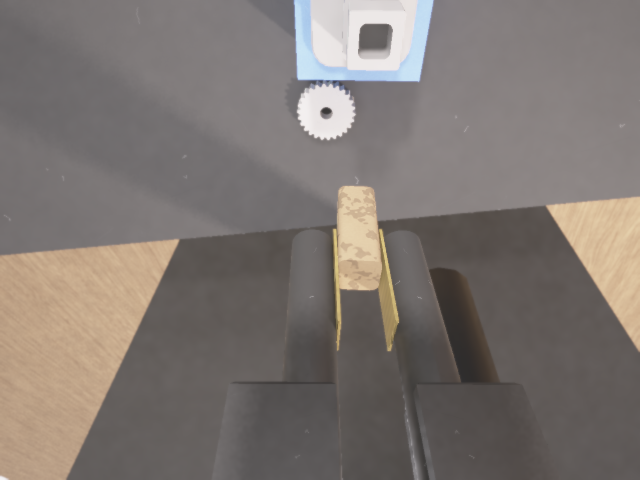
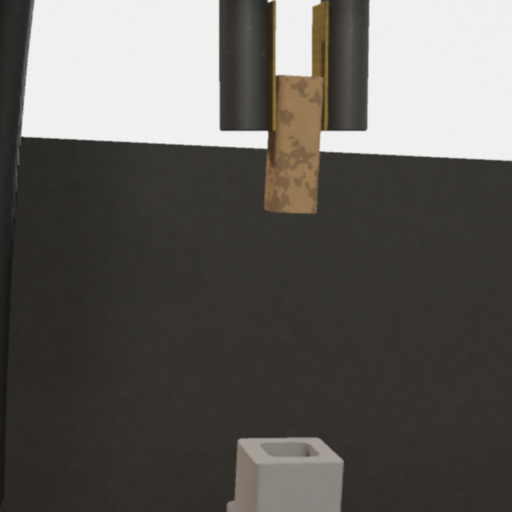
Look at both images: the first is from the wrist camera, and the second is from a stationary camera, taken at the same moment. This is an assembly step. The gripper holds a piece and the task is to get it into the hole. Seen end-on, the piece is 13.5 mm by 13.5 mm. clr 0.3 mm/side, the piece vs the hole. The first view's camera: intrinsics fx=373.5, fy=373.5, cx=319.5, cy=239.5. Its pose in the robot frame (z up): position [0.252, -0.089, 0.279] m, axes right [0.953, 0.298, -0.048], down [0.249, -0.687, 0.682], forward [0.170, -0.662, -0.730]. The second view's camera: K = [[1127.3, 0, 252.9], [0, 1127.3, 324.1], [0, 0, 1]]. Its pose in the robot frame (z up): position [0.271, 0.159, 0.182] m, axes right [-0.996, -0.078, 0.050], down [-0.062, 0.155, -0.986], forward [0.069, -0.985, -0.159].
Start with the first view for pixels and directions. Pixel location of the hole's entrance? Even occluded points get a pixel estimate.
(375, 42)

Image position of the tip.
(355, 200)

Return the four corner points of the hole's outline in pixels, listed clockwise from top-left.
(359, 23), (393, 23), (389, 59), (357, 59)

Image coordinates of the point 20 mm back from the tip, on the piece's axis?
(356, 235)

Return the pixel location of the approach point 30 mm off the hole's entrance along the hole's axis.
(379, 66)

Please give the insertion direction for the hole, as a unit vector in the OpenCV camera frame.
[0.05, -0.68, 0.73]

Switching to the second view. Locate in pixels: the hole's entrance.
(289, 449)

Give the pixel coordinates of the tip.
(290, 211)

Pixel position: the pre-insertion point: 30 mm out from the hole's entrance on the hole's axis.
(295, 337)

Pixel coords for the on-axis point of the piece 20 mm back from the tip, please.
(293, 141)

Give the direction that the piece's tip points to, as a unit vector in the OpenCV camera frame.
[-0.05, 0.99, 0.16]

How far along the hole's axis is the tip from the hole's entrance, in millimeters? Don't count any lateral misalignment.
60 mm

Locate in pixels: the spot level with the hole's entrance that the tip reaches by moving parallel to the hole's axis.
(278, 413)

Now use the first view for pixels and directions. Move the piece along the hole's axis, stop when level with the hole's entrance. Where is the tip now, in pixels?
(352, 128)

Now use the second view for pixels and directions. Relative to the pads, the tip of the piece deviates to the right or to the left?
Left

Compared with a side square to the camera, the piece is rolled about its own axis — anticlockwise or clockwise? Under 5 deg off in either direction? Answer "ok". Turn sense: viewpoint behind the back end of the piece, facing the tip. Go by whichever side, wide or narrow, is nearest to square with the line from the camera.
Anticlockwise

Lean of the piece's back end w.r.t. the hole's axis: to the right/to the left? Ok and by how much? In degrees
0.2 deg left

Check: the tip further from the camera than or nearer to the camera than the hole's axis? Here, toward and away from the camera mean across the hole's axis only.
Further
